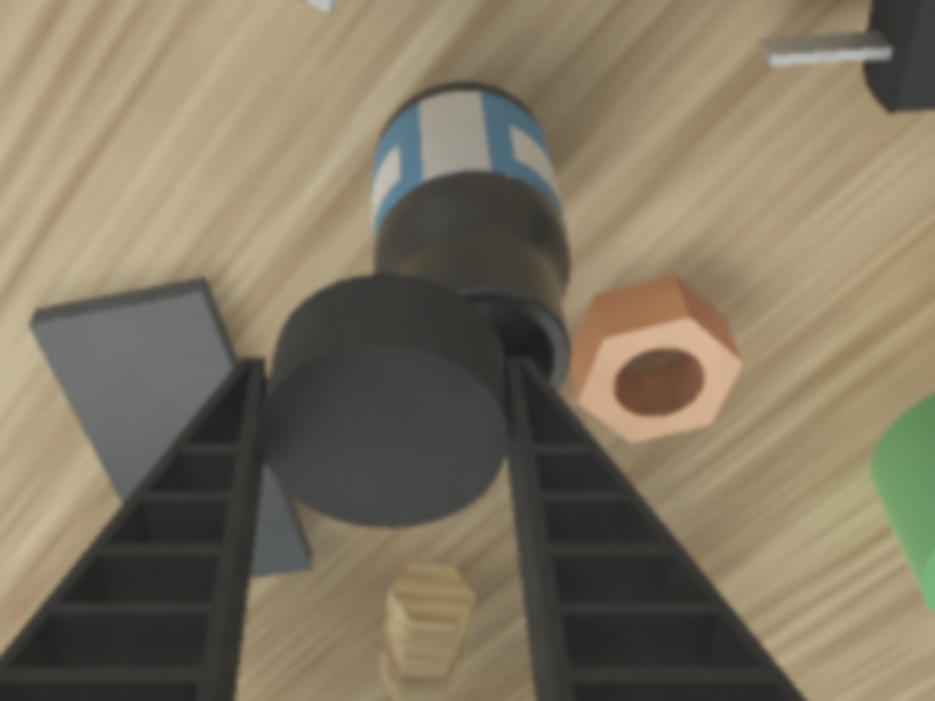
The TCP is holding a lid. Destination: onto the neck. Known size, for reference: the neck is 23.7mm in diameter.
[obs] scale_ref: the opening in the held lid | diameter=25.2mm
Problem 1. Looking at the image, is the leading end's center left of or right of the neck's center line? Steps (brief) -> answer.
Leading end at x=388, y=367, neck at x=481, y=363
Gap along the axis ≈ 2.1 mm
Pushed straight on, it lands at x=388, y=357
Its miss has a component of 92.3 px left
Scale that way ≈ 7.64 px/mm
Offset = 92.3 / 7.64 = 12.1 mm
Answer: left

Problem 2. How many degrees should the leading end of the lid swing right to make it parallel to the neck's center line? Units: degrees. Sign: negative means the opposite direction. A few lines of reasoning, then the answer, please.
Leading end at x=388, y=367
10 mm back along its center line: x=384, y=418
If it were straight, that would be at x=388, y=418
The difference has a component of 3.8 px left
At about 8.16 px/mm, that's 3.8 / 8.16 = 0.5 mm
Its back end leans asin(0.5 / 10) = 3° that way, so its leading end points right
Answer: -3

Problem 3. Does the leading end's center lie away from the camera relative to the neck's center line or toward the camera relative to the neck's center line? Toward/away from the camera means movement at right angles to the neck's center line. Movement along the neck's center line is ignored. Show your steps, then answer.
Leading end at x=388, y=367, neck at x=481, y=363
Gap along the axis ≈ 2.1 mm
Pushed straight on, it lands at x=388, y=357
Its miss has a component of 11.4 px toward the camera
Scale that way ≈ 5.97 px/mm
Offset = 11.4 / 5.97 = 1.9 mm
Answer: toward

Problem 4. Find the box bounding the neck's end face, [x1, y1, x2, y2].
[395, 292, 567, 427]

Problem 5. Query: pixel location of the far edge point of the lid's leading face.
x=395, y=451

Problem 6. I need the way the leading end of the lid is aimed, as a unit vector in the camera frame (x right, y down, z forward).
[0.05, -0.64, 0.77]
